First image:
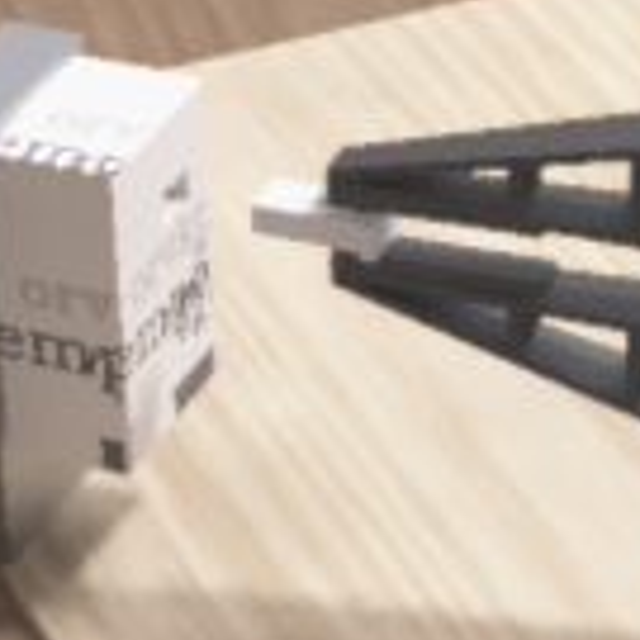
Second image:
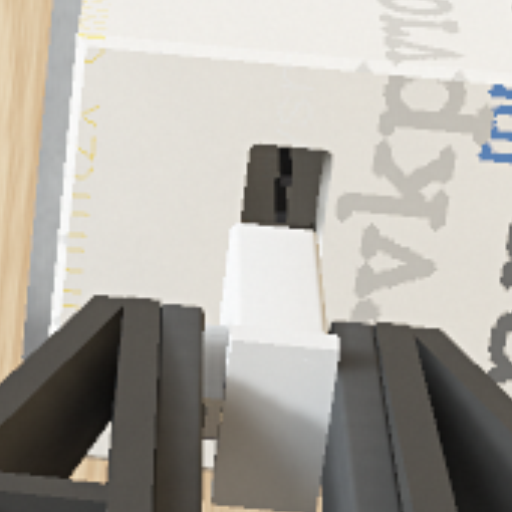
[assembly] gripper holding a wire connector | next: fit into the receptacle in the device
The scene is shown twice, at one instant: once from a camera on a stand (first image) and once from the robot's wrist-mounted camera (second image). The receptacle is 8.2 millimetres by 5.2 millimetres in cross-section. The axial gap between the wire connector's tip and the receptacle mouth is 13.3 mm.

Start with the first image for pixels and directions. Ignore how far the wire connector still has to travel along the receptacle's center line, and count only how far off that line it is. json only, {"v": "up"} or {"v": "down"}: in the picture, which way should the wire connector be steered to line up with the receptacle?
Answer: {"v": "down"}
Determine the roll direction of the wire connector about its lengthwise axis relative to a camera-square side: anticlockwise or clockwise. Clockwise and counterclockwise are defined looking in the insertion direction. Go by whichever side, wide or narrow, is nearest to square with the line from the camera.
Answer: anticlockwise
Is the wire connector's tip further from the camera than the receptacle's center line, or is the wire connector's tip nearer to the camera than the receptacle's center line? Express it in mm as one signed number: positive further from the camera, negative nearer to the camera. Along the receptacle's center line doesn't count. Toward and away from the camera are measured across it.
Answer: -0.5
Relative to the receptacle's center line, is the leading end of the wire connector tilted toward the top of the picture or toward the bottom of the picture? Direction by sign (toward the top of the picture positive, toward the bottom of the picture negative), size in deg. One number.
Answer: 0
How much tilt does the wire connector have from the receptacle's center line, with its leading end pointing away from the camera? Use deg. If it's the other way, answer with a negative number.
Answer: -1
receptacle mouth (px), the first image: (175,197)
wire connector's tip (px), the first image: (261,205)
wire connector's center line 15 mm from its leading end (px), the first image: (360,223)
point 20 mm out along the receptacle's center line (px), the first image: (304,222)
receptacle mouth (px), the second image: (284,208)
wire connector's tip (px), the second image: (266,288)
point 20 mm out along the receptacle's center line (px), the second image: (290,342)
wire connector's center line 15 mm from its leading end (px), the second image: (272,397)
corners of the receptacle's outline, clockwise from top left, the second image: (250,142), (334,150), (317,272), (234,264)
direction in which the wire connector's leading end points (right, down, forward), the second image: [0.10, -0.41, 0.91]
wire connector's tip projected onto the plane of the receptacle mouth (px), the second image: (264,203)
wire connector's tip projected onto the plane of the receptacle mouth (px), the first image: (175,189)
